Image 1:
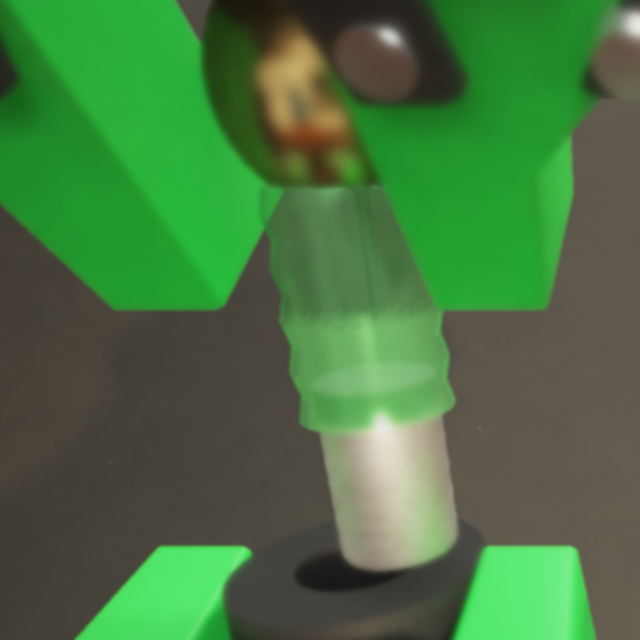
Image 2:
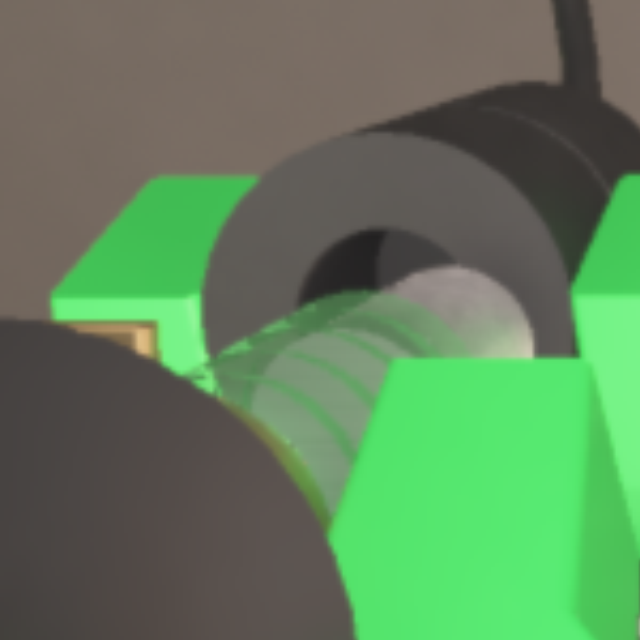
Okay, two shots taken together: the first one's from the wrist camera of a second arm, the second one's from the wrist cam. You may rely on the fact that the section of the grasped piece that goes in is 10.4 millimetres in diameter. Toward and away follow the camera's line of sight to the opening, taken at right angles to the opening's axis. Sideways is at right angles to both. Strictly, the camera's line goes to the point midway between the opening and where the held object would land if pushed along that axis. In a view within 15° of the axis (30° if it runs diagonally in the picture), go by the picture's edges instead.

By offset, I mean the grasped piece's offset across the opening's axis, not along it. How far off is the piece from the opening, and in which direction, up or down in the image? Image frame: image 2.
1 mm down
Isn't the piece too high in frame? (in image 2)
No
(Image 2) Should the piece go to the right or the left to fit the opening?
It should go to the left.
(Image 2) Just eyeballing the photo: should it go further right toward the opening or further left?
It should go further left.
